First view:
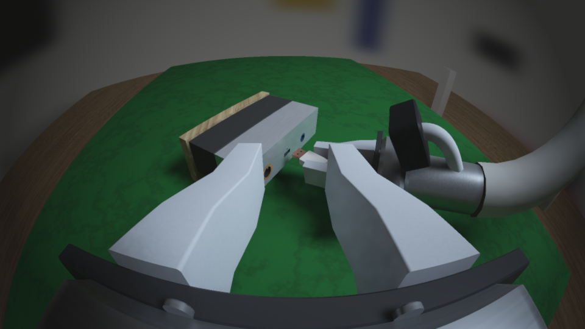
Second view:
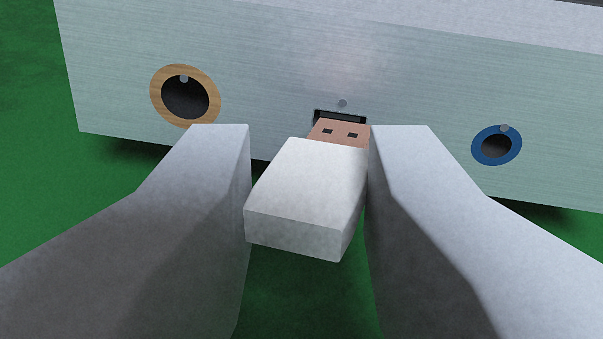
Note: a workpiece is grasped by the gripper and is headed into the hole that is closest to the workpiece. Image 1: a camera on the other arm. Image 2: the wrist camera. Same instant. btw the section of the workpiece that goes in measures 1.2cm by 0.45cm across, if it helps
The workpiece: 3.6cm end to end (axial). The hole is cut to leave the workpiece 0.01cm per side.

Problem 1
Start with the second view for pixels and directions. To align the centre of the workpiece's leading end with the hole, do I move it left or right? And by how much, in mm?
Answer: left, 1.7 mm
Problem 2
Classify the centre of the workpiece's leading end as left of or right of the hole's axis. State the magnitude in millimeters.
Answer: right, 1.7 mm
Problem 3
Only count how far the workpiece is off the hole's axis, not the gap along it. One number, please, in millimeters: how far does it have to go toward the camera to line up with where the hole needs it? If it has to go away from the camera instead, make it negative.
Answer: -3.4 mm
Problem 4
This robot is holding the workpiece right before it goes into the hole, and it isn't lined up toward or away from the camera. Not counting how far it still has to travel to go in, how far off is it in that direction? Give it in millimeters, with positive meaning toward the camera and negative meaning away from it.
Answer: +3.4 mm
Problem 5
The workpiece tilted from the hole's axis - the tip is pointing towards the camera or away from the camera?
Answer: away
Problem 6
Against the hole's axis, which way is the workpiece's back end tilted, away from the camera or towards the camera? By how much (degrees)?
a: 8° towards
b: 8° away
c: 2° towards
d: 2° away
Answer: c
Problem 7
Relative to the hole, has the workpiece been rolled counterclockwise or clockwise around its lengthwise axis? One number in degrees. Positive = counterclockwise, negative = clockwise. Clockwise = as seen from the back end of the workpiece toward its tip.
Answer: 6
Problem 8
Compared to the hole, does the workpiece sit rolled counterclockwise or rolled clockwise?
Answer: counterclockwise
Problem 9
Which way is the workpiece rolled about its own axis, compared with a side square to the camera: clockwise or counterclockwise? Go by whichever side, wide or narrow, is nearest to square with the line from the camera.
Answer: counterclockwise
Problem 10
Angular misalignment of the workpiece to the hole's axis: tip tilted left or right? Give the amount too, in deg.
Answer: right, 12°
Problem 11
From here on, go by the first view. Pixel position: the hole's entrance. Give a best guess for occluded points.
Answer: (287, 152)
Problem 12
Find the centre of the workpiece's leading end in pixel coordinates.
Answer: (295, 152)
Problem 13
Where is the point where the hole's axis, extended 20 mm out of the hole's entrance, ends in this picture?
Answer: (303, 158)
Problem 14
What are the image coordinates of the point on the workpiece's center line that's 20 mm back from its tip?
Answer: (310, 160)
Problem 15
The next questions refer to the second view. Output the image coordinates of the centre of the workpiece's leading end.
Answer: (346, 130)
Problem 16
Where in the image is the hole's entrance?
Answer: (339, 121)
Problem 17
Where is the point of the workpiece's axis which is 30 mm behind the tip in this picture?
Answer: (302, 211)
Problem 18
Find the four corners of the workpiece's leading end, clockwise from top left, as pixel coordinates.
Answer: (319, 116), (374, 125), (372, 143), (318, 135)
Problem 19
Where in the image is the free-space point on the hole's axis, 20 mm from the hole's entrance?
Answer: (333, 171)
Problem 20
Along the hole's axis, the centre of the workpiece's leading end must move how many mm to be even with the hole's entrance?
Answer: 9.3 mm
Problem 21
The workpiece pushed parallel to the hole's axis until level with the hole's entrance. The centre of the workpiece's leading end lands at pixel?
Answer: (347, 109)
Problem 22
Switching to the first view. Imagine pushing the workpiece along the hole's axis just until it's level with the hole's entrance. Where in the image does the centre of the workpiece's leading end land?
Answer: (287, 149)
